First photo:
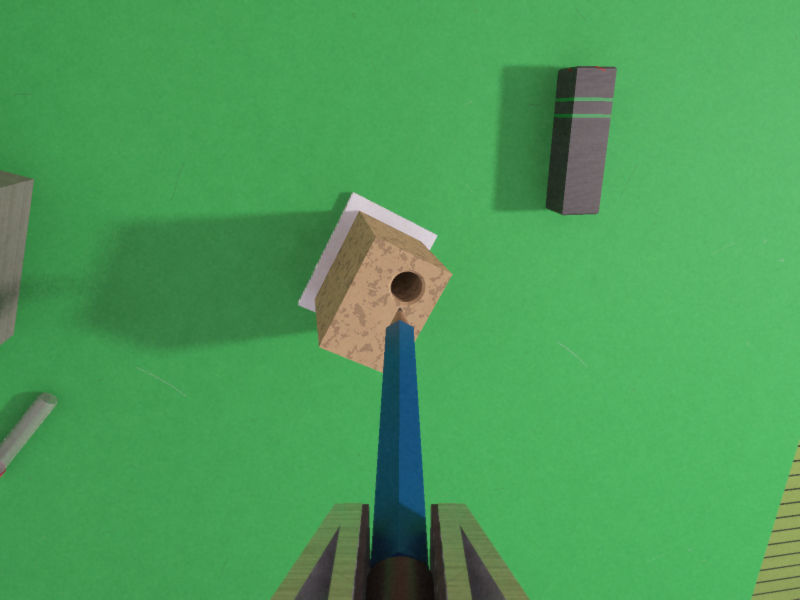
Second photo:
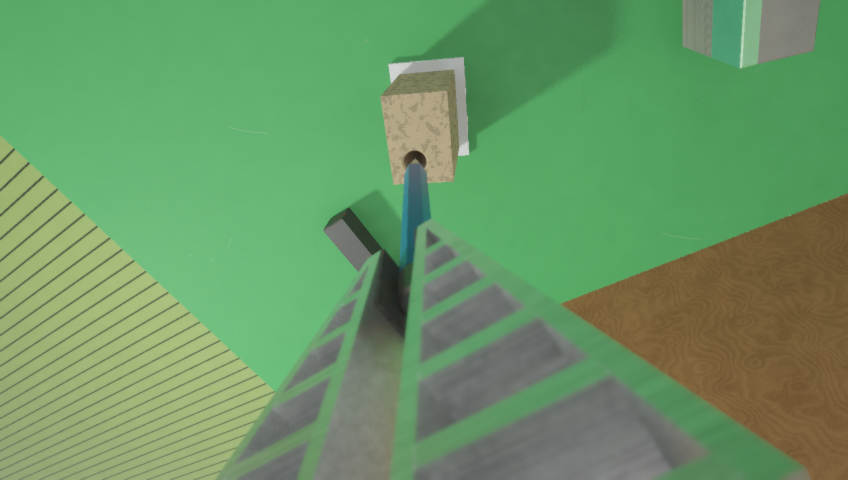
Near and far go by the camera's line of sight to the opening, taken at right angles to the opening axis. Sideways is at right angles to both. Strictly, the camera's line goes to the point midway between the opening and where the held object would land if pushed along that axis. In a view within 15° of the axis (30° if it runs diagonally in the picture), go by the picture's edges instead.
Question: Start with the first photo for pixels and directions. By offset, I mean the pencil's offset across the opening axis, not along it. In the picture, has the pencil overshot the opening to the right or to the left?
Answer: It has overshot to the left.

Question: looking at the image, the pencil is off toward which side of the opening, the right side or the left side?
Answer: the left side

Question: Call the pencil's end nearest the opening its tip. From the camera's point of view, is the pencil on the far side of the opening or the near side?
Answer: The far side

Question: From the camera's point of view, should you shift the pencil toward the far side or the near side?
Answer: The near side

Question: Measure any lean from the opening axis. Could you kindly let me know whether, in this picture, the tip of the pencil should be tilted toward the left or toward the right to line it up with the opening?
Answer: The tip should be tilted toward the left.

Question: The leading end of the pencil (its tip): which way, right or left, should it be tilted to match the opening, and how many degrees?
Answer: Left, 9°

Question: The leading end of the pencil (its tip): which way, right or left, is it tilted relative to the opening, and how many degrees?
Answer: Right, 9°
